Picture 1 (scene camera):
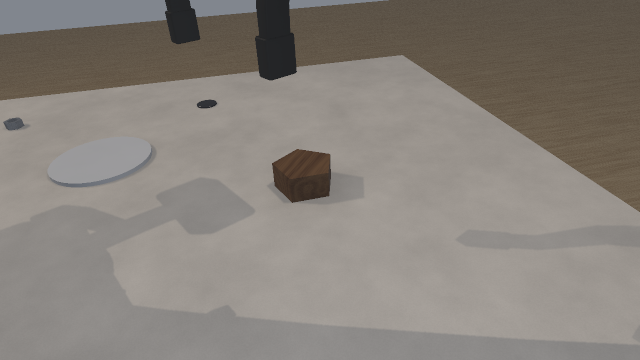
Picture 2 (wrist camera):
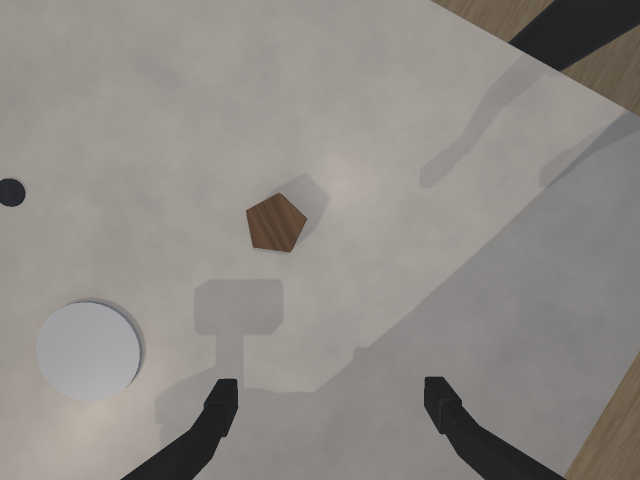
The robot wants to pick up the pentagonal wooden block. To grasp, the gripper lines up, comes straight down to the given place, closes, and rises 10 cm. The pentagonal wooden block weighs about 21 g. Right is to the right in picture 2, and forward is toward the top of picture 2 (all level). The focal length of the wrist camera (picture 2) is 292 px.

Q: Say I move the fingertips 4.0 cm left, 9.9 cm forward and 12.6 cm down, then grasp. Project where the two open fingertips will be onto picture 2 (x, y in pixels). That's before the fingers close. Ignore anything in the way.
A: (228, 194) and (327, 193)

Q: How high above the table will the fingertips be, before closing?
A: 0.5 cm

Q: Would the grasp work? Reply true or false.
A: false

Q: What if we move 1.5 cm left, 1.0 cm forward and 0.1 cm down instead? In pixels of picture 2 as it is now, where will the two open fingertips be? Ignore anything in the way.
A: (204, 371) and (390, 369)

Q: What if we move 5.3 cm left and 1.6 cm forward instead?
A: (117, 360) and (307, 358)

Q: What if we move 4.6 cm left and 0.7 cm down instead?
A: (143, 386) and (321, 384)

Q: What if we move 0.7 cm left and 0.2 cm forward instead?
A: (221, 388) and (407, 386)

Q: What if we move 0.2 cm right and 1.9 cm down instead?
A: (252, 372) and (415, 370)

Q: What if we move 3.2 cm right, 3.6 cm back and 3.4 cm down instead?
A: (311, 418) and (455, 416)
